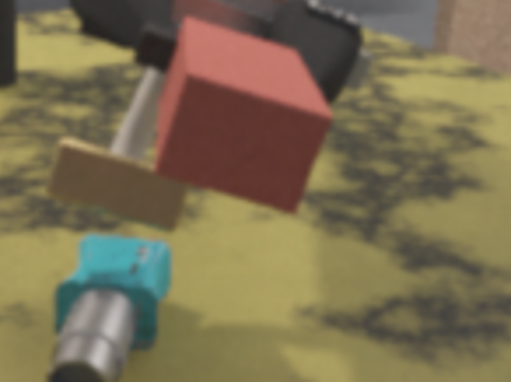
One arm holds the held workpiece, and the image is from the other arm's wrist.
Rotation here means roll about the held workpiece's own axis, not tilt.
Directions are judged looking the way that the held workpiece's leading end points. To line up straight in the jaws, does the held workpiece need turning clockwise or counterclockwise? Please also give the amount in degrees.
counterclockwise, 3 deg
